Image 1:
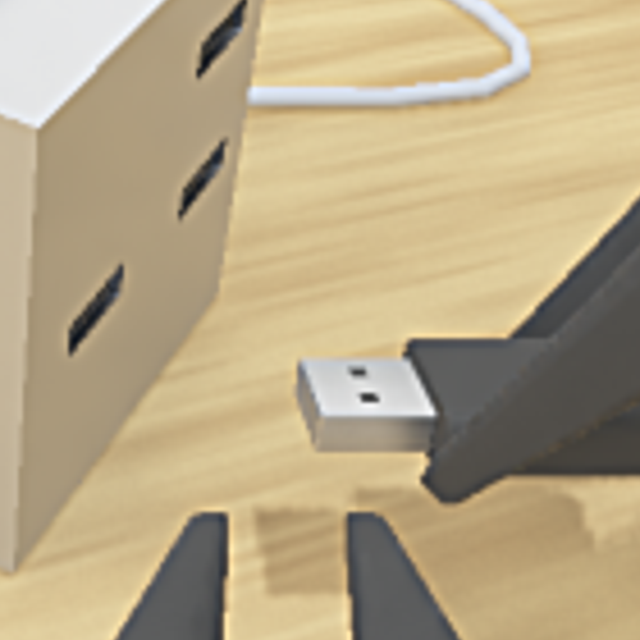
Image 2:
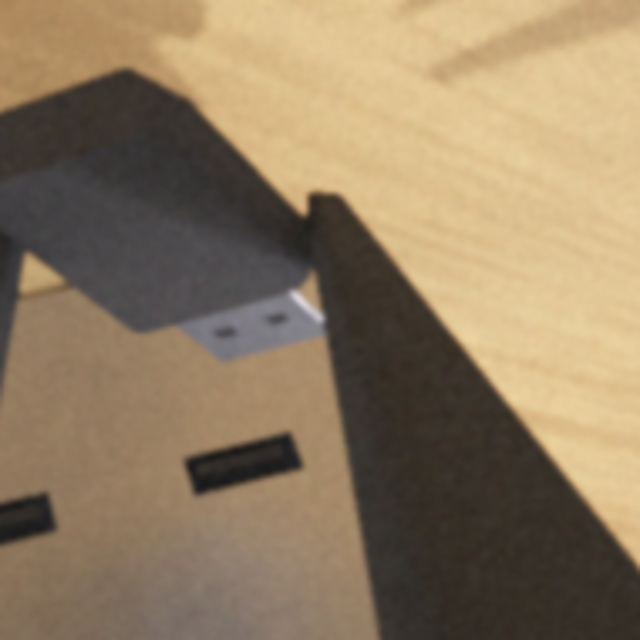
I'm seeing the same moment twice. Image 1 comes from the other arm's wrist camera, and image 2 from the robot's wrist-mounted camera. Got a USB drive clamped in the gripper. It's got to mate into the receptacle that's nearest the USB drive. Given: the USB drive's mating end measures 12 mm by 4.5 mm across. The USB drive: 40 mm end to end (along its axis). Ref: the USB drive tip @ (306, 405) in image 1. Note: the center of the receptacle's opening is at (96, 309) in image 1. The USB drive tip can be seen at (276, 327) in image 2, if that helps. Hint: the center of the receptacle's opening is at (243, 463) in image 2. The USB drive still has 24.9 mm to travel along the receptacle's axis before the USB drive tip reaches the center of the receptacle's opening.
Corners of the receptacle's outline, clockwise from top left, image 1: (124, 259), (120, 293), (67, 360), (69, 326)
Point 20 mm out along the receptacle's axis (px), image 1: (269, 378)
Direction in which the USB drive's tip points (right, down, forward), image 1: [-0.98, -0.01, -0.20]
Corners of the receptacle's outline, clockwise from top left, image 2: (181, 457), (291, 430), (305, 469), (194, 497)
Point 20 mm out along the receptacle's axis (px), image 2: (252, 357)
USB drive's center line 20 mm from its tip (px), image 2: (175, 238)
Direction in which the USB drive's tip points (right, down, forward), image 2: [0.48, 0.50, 0.72]
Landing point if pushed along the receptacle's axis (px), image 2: (262, 462)
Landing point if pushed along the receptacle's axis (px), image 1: (87, 317)

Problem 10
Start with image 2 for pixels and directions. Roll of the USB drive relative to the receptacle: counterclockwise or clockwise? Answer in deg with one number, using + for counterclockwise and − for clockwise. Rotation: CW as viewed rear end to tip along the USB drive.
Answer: -16

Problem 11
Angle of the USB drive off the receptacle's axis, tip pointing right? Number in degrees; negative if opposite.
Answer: 28

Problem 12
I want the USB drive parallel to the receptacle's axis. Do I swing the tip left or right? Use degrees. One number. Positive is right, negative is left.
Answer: -28

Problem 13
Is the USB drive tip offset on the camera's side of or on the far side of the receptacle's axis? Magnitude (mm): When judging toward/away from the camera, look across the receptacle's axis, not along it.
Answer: 0 mm

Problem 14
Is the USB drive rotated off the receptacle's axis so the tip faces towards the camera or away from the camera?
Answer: Away

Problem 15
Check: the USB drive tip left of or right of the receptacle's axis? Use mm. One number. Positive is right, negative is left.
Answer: 2

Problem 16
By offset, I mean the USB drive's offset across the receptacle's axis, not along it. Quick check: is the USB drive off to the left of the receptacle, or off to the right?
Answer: It's off to the right.

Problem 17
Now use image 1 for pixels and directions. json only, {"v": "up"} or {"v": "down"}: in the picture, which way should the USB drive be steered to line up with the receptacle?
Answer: {"v": "up"}

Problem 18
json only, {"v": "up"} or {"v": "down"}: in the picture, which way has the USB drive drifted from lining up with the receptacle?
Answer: {"v": "down"}
